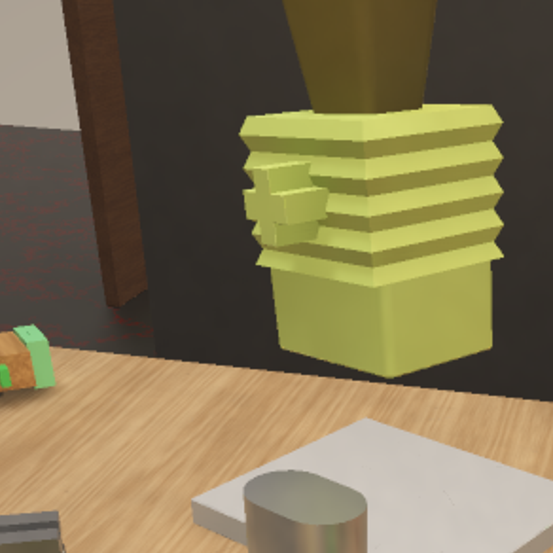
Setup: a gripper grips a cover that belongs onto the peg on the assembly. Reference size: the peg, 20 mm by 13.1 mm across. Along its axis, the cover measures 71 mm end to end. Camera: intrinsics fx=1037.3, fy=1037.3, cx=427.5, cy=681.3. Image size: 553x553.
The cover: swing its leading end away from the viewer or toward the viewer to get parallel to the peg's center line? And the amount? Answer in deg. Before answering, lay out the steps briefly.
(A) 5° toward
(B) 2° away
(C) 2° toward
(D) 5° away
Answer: If it were straight, the cover would be seen about 71° from end-on
It's seen about 76° from end-on
Its tail end leans 76 - 71 = 5° away from the viewer, so its leading end points toward the viewer
Final answer: D
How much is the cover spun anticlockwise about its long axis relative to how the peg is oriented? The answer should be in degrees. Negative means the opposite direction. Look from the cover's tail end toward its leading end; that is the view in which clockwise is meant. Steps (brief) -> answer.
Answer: Across its leading end, its midline runs from x=329, y=362 to x=434, y=333
Matched to the peg, that would run from x=338, y=364 to x=426, y=332
So it's rolled about 10° clockwise
Final answer: -10
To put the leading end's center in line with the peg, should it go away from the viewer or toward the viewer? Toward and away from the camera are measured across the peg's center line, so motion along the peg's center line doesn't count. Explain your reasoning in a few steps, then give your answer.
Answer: Leading end at x=384, y=347, peg at x=304, y=496
Gap along the axis ≈ 13.6 mm
Pushed straight on, it lands at x=383, y=428
Its miss has a component of 68.0 px away from the viewer
Scale that way ≈ 2.73 px/mm
Offset = 68.0 / 2.73 = 24.9 mm
Final answer: Toward
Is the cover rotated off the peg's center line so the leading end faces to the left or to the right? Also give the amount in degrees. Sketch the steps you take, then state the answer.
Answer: Leading end at x=384, y=347
30 mm back along its center line: x=369, y=136
If it were straight, that would be at x=386, y=138
The difference has a component of 16.6 px to the left
At about 7.0 px/mm, that's 16.6 / 7.0 = 2.4 mm
Its tail end leans asin(2.4 / 30) = 5° that way, so its leading end points to the right
Final answer: Right, 5°
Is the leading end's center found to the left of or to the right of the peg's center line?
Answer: Right
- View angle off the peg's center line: 63°
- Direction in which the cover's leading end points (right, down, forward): [0.05, 0.84, 0.53]
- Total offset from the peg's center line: 27.9 mm
